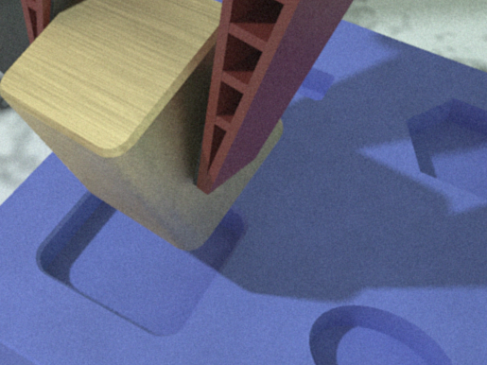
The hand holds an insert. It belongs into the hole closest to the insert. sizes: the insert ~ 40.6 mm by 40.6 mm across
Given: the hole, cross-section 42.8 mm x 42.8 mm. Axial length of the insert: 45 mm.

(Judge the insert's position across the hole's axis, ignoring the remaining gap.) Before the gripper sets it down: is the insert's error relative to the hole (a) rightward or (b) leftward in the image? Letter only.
a
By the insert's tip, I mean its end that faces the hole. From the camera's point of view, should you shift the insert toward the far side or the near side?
The near side
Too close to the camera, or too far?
Too far.
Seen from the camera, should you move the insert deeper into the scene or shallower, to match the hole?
Shallower
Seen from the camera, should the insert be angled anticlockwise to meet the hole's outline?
Yes
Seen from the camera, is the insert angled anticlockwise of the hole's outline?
No
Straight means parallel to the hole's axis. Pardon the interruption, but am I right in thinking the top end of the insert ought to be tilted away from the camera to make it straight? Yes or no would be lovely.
Yes
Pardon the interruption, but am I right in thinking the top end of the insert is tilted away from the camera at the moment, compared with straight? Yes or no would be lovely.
No
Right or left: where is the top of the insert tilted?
left
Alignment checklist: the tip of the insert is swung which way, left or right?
right
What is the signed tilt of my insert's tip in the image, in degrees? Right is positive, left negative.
22°
